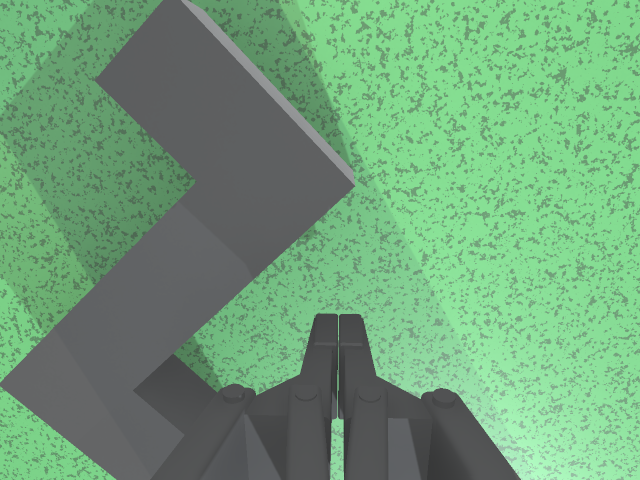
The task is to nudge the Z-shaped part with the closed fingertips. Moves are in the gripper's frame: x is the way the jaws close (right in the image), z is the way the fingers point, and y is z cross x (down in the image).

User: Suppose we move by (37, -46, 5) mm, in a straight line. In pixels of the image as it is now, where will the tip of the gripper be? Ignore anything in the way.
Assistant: (484, 187)

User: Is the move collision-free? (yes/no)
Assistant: yes

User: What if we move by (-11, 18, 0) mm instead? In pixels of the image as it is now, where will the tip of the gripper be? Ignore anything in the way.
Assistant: (301, 400)

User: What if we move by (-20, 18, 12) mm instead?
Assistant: (274, 375)

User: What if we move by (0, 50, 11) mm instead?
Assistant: (337, 457)

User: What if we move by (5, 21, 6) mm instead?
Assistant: (353, 395)
